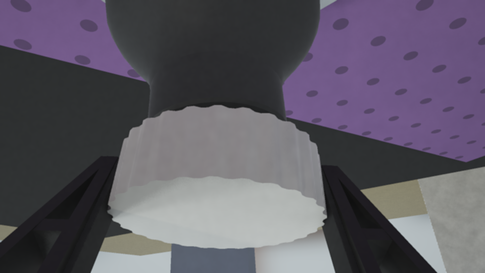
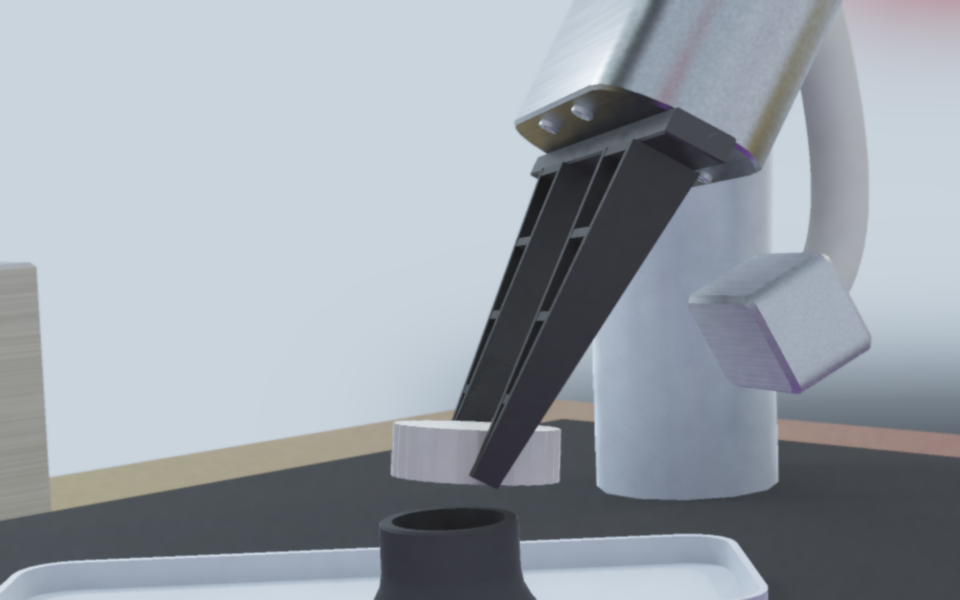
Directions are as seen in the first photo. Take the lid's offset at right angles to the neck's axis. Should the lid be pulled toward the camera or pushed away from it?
pushed

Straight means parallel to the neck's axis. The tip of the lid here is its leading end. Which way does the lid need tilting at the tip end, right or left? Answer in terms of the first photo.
Left

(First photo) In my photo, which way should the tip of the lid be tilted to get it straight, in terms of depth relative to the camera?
Toward the camera

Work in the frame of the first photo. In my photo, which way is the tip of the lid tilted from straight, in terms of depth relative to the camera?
Away from the camera
